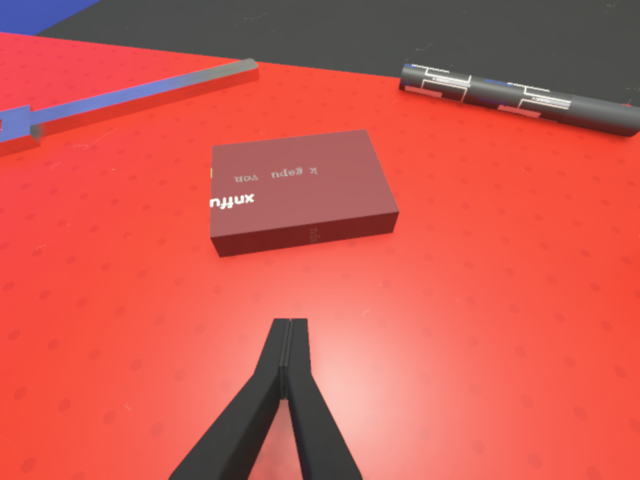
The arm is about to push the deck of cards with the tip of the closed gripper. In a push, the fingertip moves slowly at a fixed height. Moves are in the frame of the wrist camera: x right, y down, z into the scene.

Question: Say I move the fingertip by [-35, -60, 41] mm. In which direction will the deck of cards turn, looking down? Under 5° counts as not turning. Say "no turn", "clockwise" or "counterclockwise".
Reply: clockwise

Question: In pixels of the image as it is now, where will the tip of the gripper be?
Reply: [225, 184]

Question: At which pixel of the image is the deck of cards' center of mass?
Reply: [299, 187]
